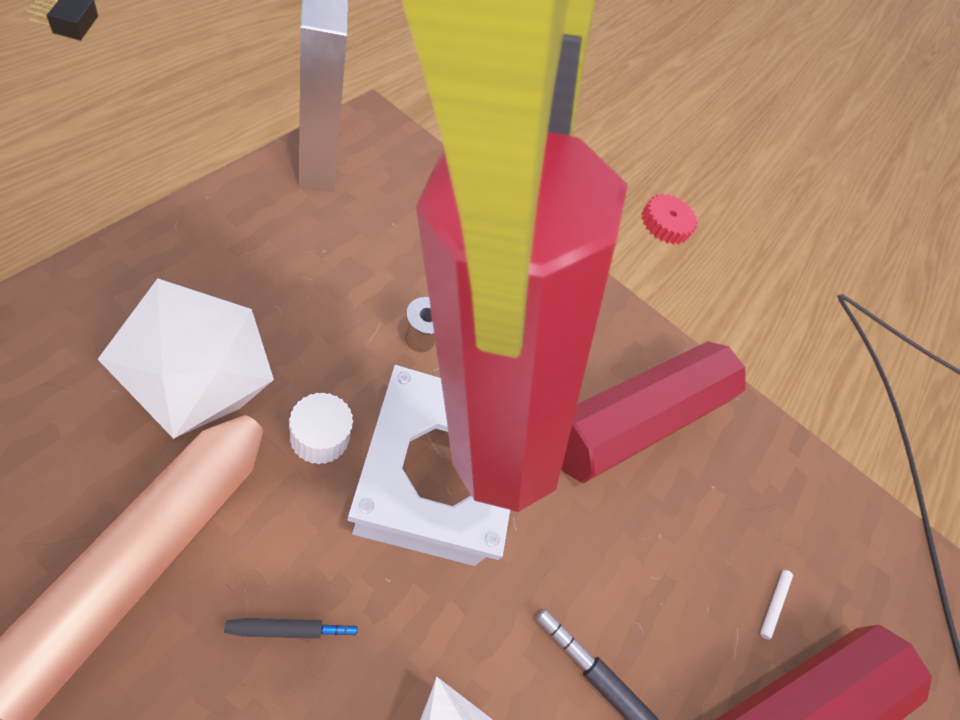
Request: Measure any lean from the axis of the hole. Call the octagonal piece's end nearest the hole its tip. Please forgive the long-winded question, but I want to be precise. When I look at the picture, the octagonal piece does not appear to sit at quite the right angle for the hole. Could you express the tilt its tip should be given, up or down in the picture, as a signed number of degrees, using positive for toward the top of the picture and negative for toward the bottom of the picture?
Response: +2°
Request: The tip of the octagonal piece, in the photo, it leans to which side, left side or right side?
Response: right
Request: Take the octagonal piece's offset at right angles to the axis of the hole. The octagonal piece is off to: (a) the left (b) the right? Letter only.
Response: b
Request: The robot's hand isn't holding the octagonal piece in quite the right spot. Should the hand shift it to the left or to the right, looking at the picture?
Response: It should shift it to the left.
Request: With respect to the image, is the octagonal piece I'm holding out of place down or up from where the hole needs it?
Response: down
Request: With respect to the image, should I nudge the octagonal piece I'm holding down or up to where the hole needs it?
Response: up
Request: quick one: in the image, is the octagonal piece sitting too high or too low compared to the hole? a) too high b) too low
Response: b
